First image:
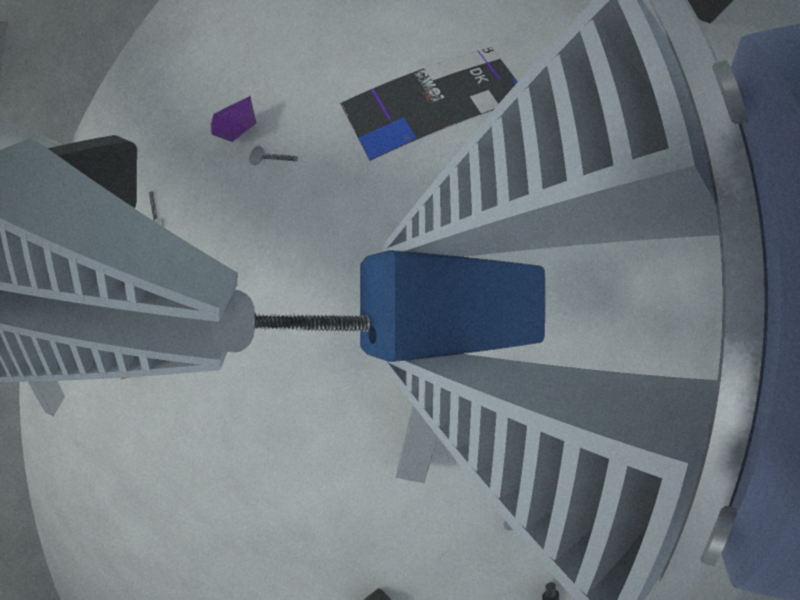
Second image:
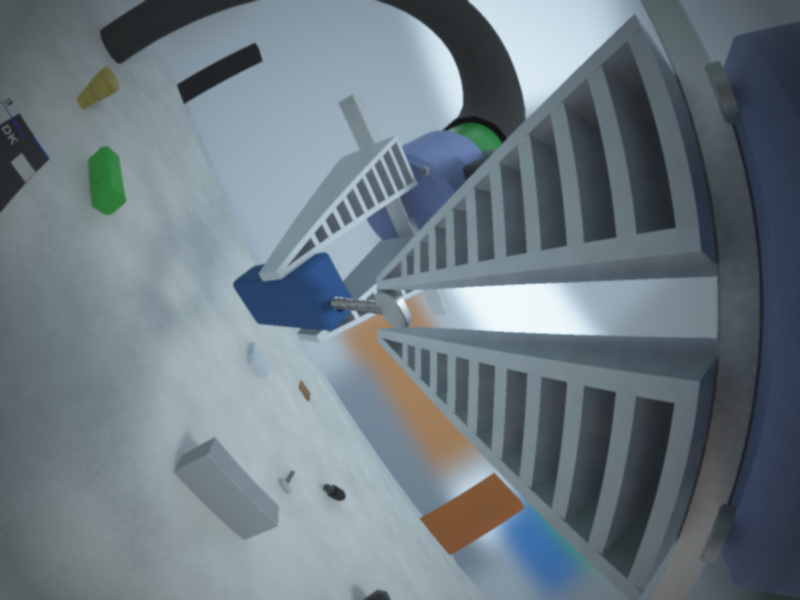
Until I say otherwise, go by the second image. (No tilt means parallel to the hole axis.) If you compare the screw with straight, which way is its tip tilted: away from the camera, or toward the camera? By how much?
Away from the camera, 8 degrees

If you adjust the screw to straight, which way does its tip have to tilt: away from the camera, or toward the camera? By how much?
Toward the camera, 8 degrees

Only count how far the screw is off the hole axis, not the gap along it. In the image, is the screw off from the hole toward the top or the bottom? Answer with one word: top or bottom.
top

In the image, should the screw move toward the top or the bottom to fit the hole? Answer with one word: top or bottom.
bottom

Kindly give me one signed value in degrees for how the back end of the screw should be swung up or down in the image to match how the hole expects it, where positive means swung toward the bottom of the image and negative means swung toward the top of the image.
-4°

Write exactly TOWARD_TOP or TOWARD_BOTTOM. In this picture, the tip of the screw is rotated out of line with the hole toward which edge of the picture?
TOWARD_TOP

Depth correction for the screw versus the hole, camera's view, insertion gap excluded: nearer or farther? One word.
farther
